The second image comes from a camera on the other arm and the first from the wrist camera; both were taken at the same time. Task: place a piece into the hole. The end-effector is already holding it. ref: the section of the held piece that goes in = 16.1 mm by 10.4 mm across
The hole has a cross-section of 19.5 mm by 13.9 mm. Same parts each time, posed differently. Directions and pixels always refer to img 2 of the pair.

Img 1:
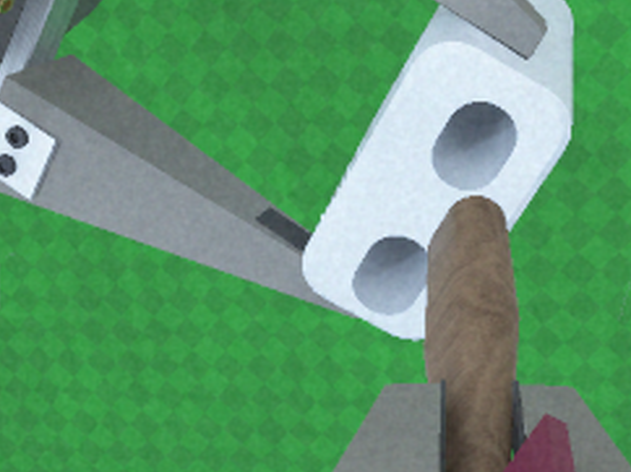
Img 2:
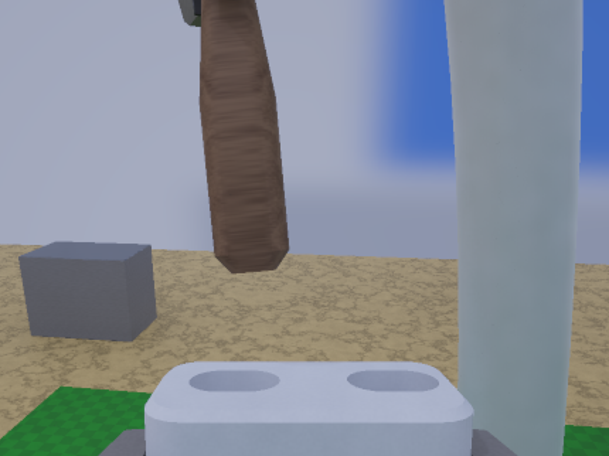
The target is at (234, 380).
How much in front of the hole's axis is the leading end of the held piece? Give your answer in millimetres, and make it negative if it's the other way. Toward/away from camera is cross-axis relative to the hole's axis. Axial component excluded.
-3

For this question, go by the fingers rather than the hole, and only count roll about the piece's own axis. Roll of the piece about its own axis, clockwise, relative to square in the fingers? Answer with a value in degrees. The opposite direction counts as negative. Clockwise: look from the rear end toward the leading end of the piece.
29

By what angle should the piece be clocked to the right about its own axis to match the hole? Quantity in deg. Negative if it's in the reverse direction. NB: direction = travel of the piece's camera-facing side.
1

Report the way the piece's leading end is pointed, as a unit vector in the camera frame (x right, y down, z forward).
[0.09, 0.99, 0.08]

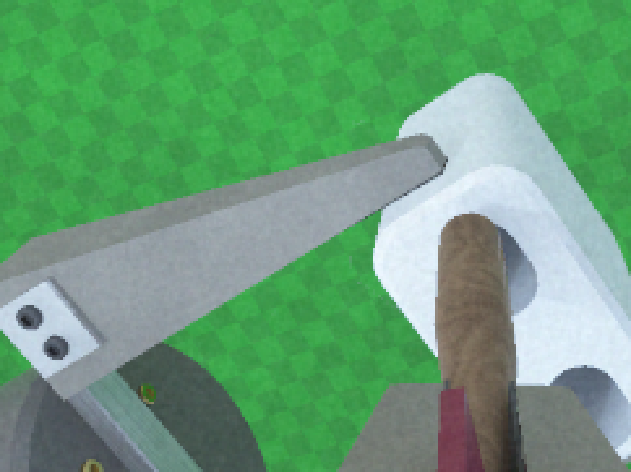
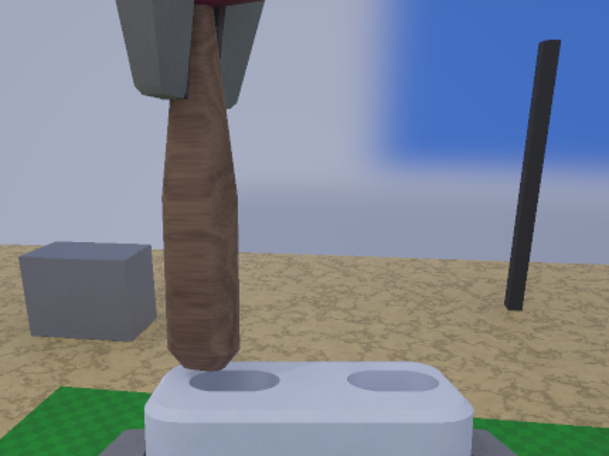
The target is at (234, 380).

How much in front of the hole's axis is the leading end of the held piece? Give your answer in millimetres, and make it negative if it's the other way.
-1

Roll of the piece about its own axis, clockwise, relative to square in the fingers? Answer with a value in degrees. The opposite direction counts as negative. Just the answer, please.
-14

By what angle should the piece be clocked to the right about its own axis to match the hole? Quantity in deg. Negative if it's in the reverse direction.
22

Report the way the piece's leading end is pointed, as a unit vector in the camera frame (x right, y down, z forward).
[0.00, 0.99, 0.17]

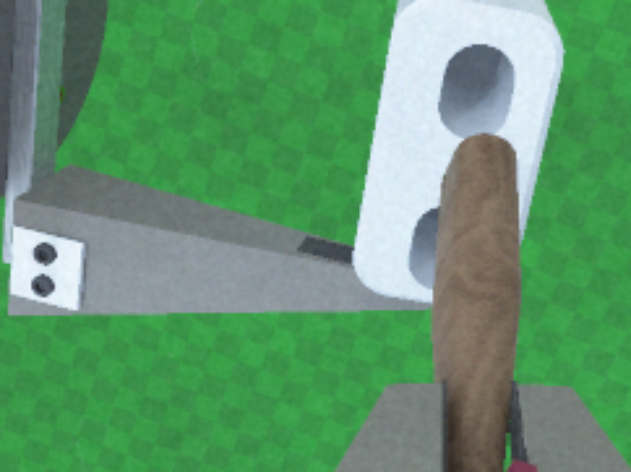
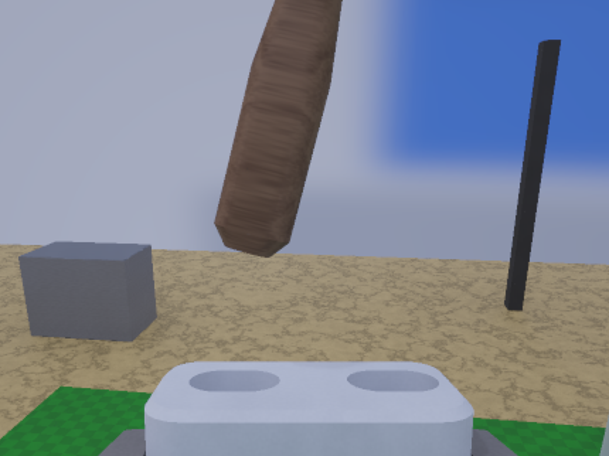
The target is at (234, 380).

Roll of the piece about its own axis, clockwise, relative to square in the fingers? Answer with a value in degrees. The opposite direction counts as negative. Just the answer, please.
19

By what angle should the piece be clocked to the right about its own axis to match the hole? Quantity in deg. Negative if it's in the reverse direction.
10

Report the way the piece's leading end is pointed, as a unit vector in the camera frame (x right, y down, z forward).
[-0.25, 0.96, 0.16]

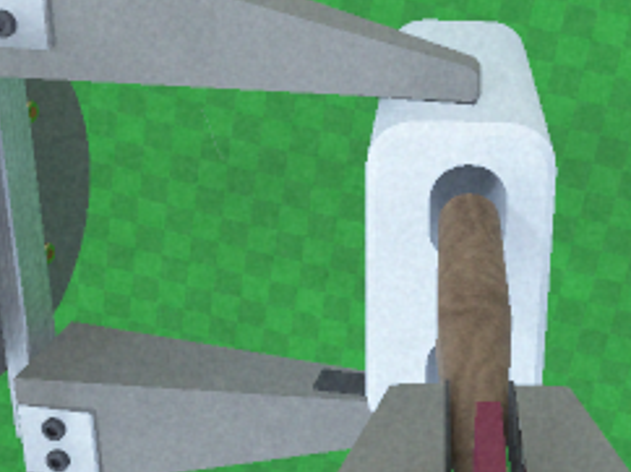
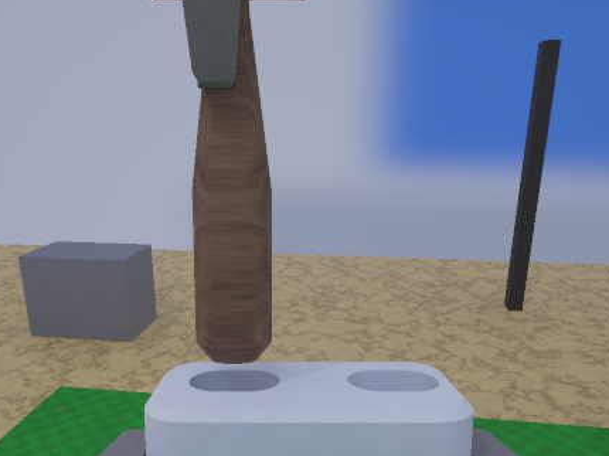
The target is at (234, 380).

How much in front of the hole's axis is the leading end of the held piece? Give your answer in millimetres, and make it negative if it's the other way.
0

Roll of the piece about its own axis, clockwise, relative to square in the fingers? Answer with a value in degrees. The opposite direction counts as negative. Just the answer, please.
0

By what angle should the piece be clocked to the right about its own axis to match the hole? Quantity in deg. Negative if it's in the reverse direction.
0

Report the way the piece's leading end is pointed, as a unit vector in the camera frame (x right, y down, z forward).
[0.00, 0.99, 0.17]

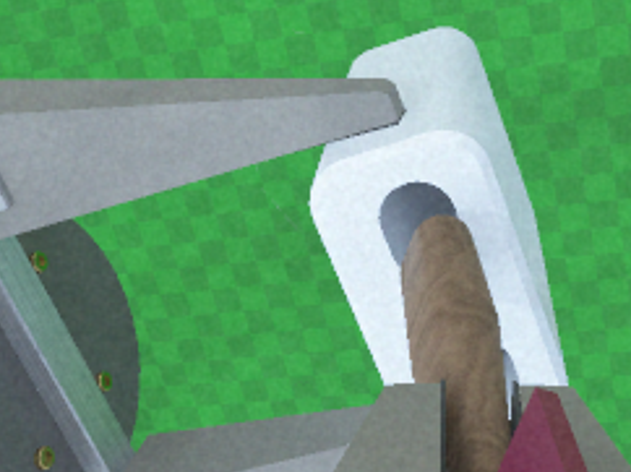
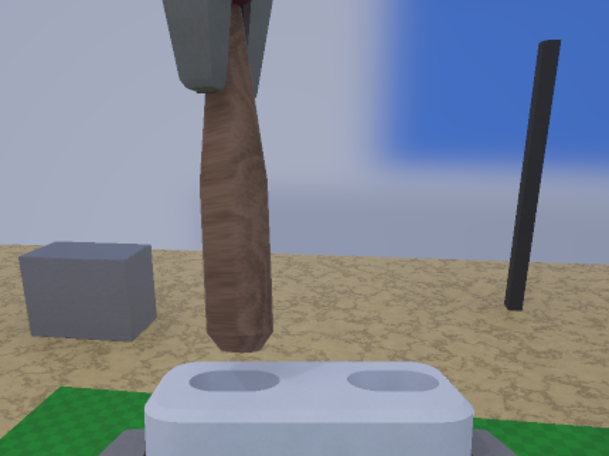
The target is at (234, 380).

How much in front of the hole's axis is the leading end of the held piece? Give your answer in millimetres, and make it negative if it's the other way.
-2

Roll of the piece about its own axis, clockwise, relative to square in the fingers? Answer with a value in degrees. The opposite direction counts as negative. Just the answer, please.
20

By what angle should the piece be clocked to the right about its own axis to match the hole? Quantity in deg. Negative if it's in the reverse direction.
41

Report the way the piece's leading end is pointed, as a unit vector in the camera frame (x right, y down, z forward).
[0.04, 1.00, 0.06]

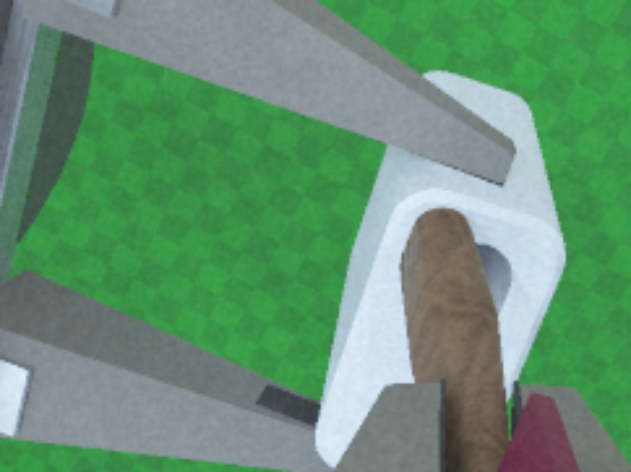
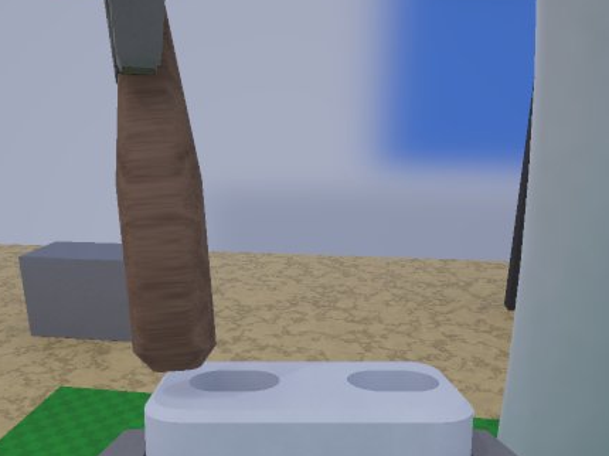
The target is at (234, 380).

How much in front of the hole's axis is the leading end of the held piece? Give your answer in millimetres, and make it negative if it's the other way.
9

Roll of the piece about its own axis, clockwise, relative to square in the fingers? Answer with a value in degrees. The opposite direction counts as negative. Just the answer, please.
19

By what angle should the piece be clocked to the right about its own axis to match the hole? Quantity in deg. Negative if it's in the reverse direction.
1

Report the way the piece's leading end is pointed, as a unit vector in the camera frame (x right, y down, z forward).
[0.08, 0.99, 0.10]
